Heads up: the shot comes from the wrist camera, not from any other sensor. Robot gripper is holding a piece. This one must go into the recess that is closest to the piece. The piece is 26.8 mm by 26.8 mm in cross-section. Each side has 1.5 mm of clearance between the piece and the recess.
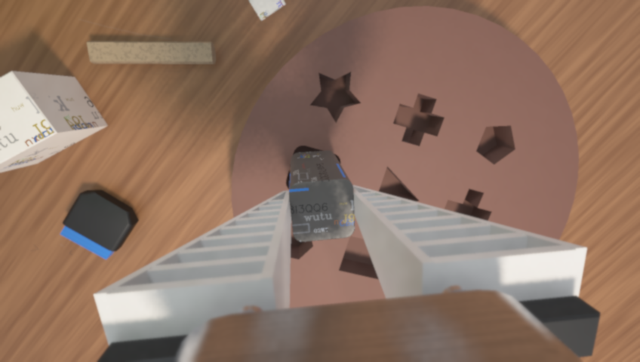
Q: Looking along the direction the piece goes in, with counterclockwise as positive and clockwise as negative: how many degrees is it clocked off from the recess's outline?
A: 20°
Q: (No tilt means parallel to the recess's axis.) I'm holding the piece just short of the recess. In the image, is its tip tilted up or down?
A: Up
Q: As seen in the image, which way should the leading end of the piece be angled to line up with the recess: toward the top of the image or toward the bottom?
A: bottom
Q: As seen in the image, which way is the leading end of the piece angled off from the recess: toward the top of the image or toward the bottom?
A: top
